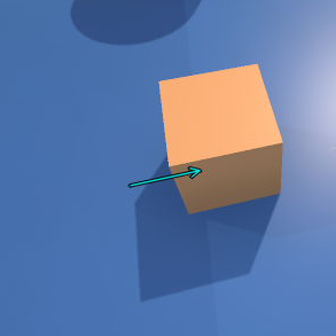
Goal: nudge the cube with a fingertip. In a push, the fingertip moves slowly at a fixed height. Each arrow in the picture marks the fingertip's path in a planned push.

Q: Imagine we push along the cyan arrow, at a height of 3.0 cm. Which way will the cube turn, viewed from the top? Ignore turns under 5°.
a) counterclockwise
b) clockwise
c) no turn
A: a
